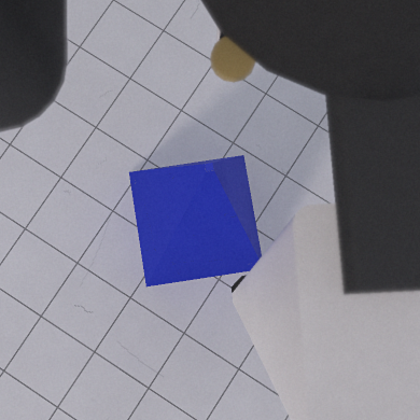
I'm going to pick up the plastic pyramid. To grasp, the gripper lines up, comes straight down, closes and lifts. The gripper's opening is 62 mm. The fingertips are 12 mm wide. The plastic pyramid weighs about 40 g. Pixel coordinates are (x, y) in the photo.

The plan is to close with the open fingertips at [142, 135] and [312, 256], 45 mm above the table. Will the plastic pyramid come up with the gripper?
Yes
